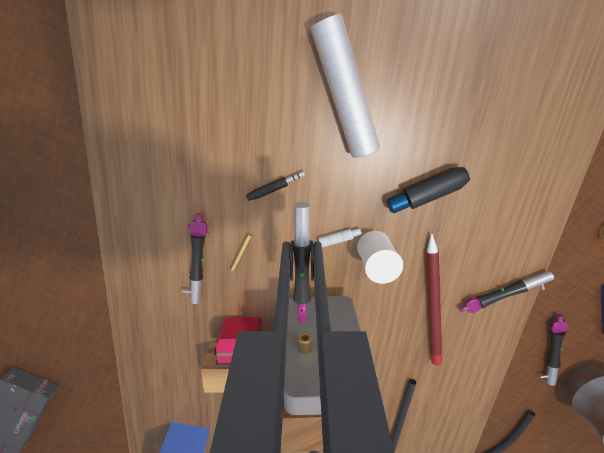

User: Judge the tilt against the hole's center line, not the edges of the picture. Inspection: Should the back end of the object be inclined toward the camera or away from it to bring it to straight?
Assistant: The back end should be inclined 4° away from the camera.
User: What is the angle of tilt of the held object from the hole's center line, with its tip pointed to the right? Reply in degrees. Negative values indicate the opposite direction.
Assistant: -1
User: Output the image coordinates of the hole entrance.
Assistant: (304, 337)
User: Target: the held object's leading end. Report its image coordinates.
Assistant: (302, 320)
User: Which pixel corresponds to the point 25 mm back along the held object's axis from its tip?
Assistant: (302, 284)
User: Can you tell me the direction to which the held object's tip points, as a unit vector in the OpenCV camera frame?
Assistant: [0.00, 0.90, 0.44]
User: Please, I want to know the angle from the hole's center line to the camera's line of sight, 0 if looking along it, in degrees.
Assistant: 50°
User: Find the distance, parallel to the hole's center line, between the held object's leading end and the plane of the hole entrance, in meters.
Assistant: 0.0124 m
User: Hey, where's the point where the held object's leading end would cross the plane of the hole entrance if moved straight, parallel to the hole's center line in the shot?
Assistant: (302, 338)
